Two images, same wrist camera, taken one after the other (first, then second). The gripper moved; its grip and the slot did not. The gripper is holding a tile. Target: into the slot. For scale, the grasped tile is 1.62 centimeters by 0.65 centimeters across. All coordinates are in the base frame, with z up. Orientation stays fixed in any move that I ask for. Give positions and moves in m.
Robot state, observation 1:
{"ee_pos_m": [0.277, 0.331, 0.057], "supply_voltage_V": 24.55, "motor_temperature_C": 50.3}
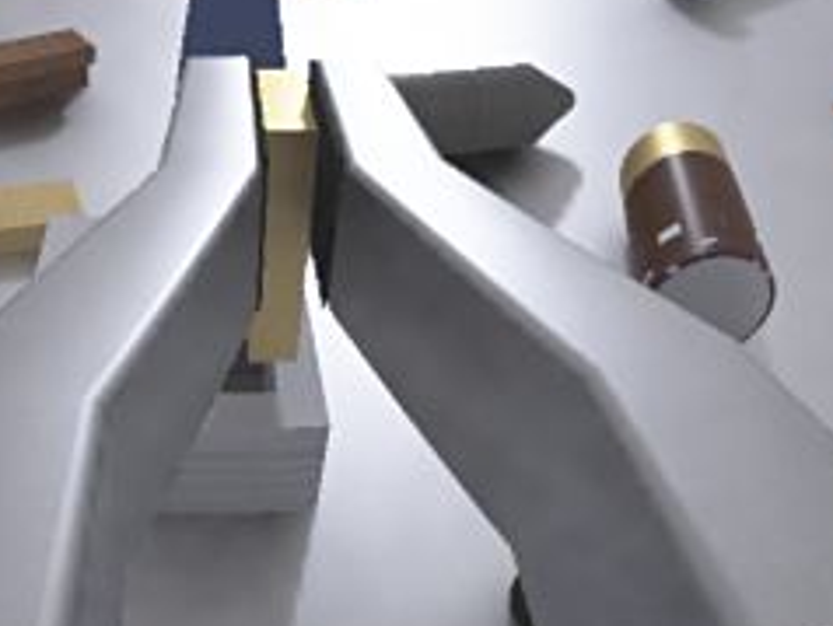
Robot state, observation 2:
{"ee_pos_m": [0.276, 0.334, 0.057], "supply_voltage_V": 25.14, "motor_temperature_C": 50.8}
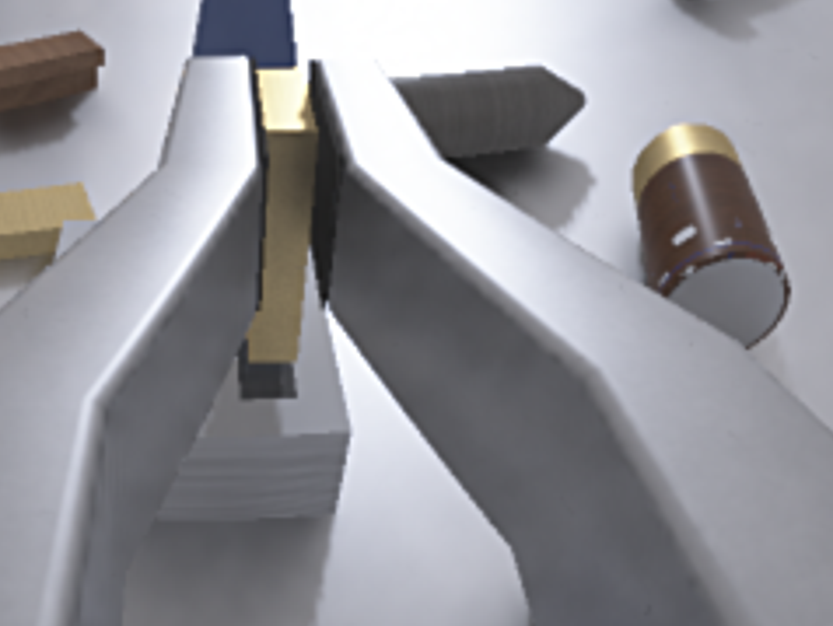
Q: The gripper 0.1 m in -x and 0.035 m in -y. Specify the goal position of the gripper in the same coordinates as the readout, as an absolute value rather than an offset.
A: [0.176, 0.299, 0.057]
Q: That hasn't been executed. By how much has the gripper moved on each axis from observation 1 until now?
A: [-0.001, 0.003, 0.000]
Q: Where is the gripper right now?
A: [0.276, 0.334, 0.057]
